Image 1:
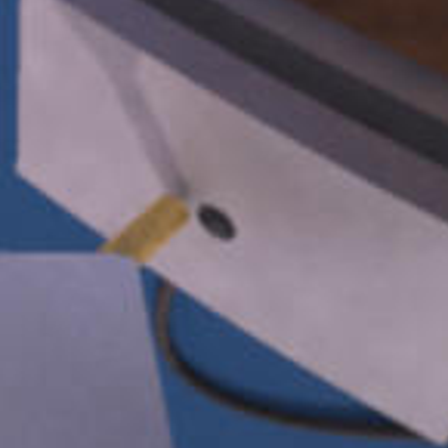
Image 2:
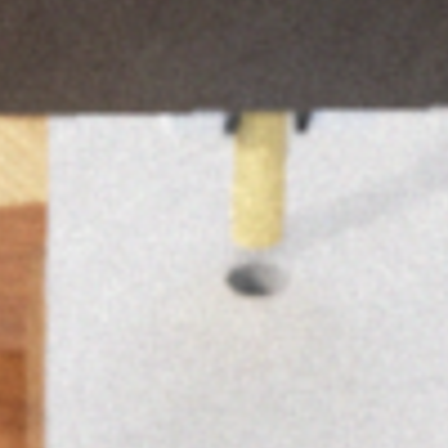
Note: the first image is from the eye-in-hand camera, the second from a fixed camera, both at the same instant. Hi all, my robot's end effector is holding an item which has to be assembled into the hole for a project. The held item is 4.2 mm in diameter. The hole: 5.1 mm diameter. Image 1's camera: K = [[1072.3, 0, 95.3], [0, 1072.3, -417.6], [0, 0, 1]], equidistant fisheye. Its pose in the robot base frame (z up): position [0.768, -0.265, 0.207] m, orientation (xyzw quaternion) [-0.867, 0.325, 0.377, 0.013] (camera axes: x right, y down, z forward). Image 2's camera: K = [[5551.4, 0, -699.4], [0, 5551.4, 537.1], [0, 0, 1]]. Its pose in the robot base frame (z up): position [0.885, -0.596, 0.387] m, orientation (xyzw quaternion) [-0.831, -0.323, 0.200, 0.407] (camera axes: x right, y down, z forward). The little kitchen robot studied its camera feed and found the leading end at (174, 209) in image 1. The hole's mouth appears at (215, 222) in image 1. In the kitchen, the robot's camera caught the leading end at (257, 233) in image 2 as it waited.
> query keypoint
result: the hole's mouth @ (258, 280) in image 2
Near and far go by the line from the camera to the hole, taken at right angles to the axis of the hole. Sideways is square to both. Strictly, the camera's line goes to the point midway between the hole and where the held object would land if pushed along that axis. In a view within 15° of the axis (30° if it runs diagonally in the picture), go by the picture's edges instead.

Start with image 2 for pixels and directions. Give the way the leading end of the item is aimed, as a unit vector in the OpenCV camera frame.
[0.07, 0.80, 0.59]

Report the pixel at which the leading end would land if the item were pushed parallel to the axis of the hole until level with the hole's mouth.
(256, 249)

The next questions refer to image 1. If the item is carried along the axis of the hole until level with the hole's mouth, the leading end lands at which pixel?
(182, 201)

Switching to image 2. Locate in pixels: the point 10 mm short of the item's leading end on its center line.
(261, 125)

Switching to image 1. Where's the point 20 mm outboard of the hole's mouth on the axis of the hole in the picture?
(88, 340)

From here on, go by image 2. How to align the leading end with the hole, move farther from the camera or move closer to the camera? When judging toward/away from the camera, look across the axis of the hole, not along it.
Closer

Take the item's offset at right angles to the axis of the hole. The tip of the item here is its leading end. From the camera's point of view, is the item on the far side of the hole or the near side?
The far side

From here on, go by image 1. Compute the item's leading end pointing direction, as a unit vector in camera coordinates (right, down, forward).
[0.66, -0.22, 0.72]

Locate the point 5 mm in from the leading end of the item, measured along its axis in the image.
(144, 236)

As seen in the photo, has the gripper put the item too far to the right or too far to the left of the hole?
It has put it too far to the left.

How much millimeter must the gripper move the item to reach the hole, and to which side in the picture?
4.2 mm to the right

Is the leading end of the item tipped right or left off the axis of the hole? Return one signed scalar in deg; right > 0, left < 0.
0.0
